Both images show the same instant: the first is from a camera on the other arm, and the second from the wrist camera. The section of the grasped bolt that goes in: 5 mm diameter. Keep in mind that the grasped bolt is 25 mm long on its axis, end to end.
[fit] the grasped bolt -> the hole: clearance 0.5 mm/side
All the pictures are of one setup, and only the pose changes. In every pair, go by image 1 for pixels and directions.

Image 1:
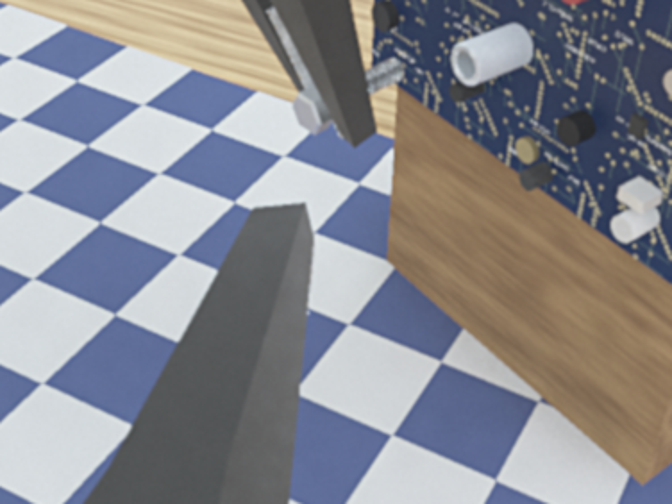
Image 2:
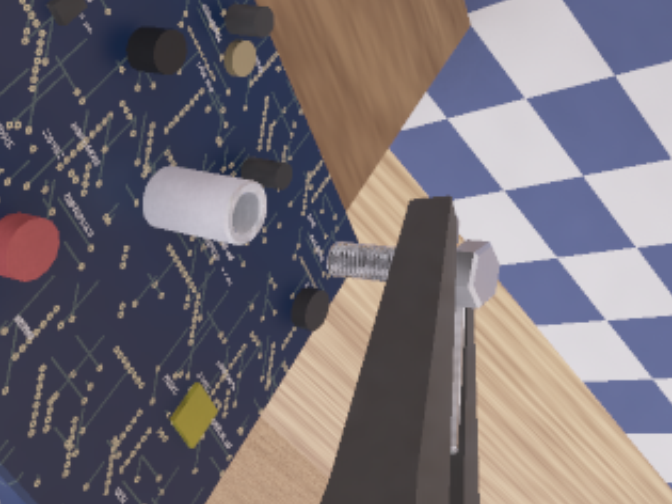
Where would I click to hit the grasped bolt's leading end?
[396, 68]

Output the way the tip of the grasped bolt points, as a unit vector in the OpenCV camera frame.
[0.69, -0.43, 0.57]

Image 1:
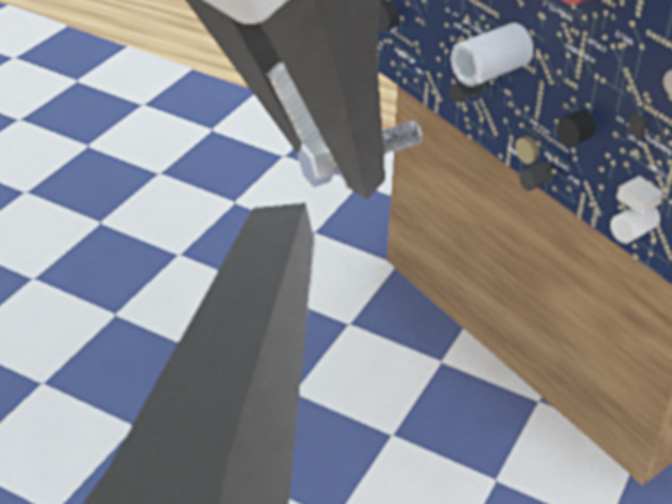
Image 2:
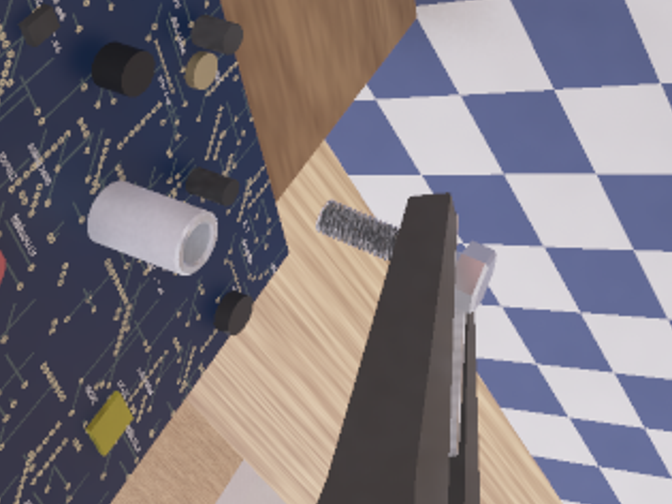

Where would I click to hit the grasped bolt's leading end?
[415, 132]

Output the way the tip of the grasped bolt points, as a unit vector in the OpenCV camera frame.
[0.84, -0.30, 0.45]

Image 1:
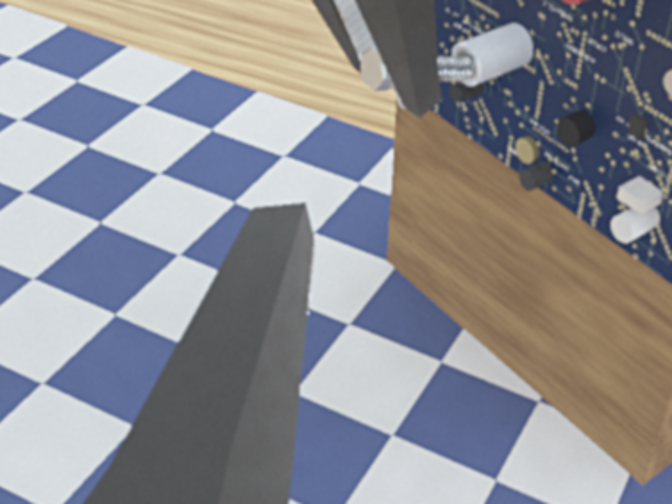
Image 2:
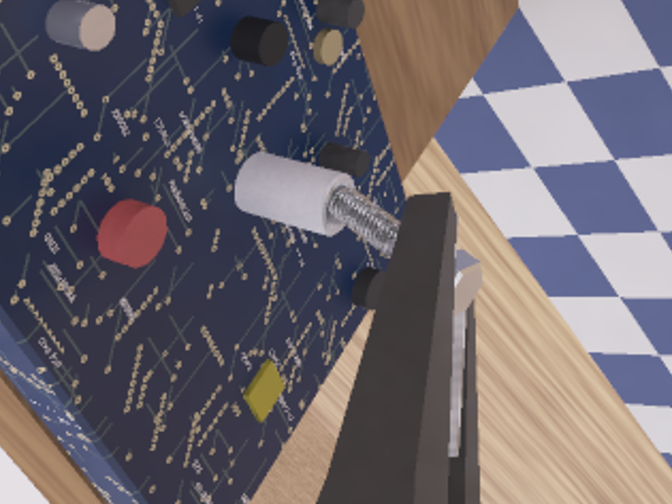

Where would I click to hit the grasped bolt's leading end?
[466, 69]

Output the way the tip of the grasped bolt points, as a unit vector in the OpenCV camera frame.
[0.75, -0.07, 0.66]

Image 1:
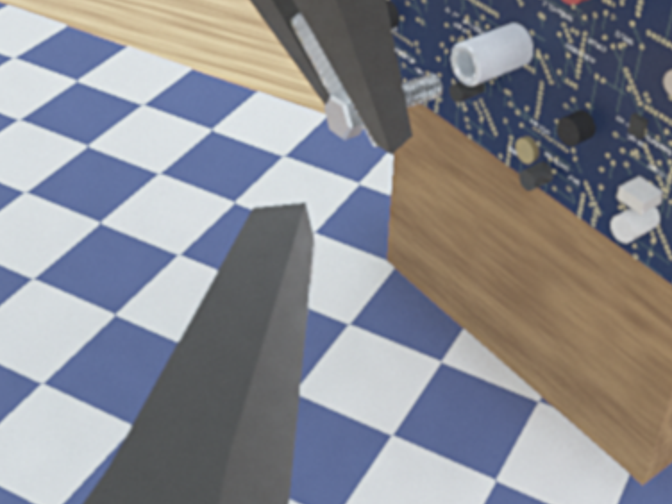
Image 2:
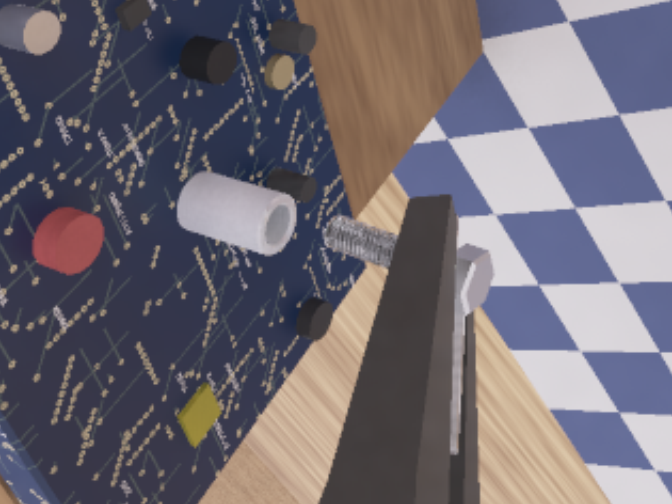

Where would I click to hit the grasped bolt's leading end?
[434, 85]

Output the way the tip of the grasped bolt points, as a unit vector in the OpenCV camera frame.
[0.75, -0.32, 0.59]

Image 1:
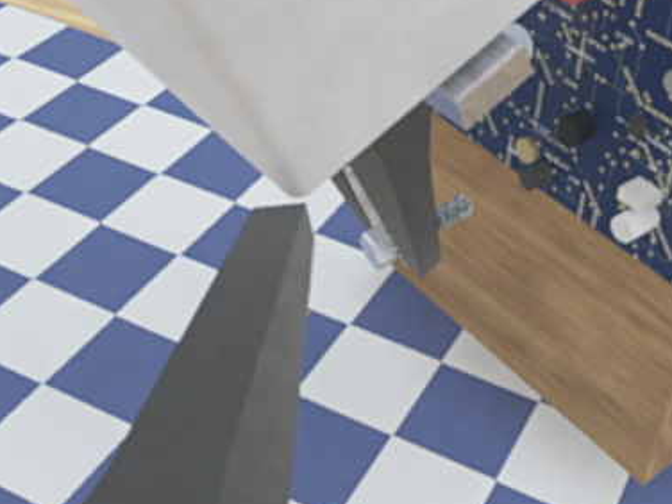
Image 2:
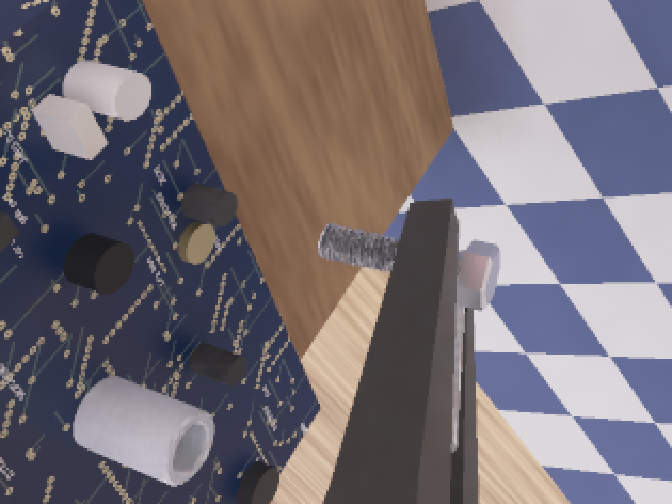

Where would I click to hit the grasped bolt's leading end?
[466, 204]

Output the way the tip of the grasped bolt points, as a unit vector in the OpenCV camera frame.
[0.83, -0.41, 0.38]

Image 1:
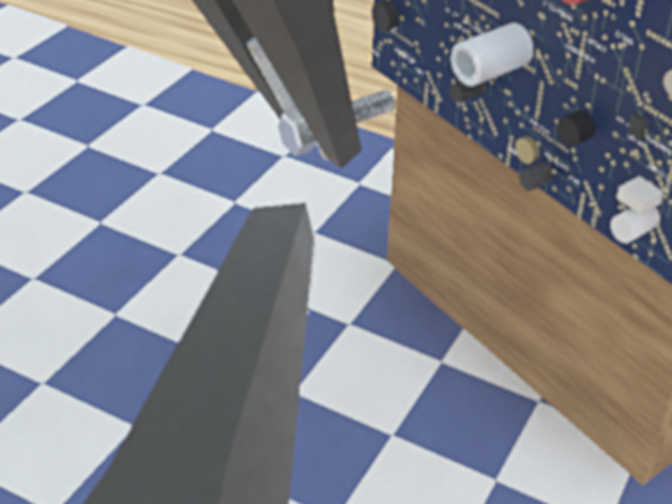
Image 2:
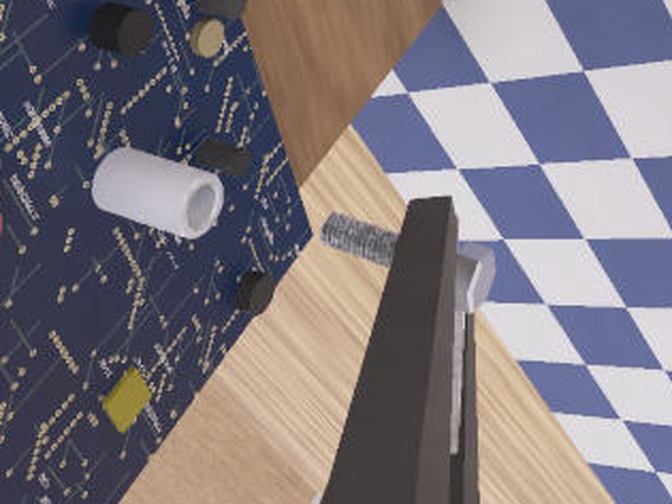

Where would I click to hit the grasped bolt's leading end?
[389, 100]

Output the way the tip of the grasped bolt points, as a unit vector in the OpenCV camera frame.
[0.78, -0.34, 0.53]
